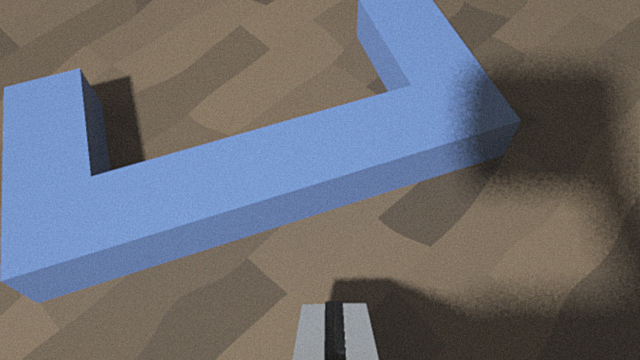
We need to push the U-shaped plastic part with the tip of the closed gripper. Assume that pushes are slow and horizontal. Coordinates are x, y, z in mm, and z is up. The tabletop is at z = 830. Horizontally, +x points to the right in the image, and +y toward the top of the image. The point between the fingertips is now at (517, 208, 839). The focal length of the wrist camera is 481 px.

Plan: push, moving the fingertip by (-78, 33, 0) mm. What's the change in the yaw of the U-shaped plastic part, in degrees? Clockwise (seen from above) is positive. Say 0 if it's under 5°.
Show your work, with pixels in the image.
The push goes from (334, 330) to (55, 213).
In the image, it goes mostly left.
The center of mass is at (262, 143).
The push's line passes below the center of mass.
Pushing left, below the center of mass, turns it clockwise.
Answer: 13
